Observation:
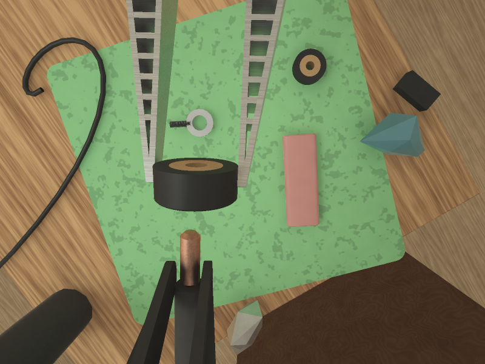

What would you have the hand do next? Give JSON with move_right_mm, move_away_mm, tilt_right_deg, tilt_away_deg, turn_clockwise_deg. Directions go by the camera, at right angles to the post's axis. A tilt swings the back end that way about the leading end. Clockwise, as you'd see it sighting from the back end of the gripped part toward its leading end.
{"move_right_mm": -2.8, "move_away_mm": -0.5, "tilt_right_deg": 1, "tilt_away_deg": 2, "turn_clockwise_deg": 0}
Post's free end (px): [190, 231]
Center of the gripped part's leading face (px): [196, 197]
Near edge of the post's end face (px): [190, 234]
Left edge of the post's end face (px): [184, 231]
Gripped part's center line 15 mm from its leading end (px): [196, 165]
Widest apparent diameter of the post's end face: 12 px
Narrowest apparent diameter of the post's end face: 5 px
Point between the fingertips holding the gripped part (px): [197, 184]
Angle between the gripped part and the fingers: 19°
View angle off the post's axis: 68°
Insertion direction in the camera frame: [-0.04, 0.98, 0.22]
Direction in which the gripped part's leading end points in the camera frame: [-0.03, 0.97, 0.25]
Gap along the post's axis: 1.64 cm
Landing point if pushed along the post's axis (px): [196, 231]
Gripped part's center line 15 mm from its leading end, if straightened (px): [197, 165]
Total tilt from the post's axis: 2°
